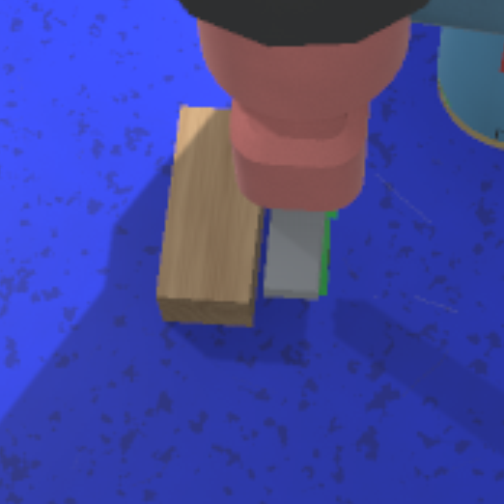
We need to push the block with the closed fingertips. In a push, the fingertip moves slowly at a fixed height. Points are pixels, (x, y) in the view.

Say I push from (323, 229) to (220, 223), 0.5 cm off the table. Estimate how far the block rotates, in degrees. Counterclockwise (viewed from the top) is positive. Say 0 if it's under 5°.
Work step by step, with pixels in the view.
In the view, it goes mostly left.
The center of mass is at (216, 215). Projected to the push's height, it's at (217, 223).
The push's line passes through the center of mass.
Pushing left, through the center of mass, slides it with almost no turn.
Answer: 0
